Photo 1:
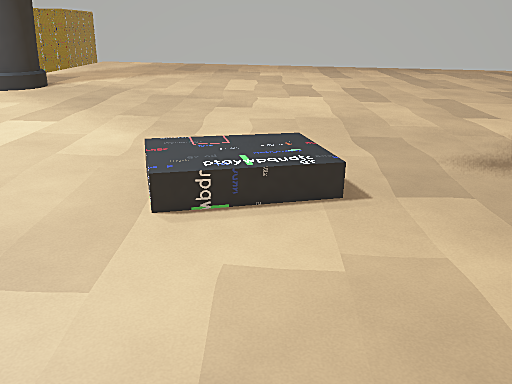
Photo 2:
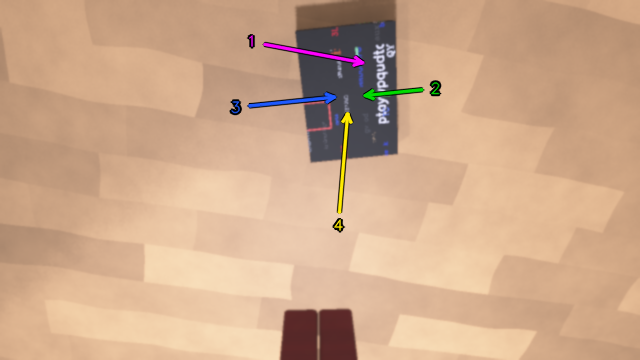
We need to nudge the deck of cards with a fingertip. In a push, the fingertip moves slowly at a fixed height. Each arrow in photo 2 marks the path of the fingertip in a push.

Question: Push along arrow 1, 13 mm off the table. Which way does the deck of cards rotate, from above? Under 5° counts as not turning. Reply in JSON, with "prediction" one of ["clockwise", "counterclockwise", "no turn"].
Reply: {"prediction": "clockwise"}
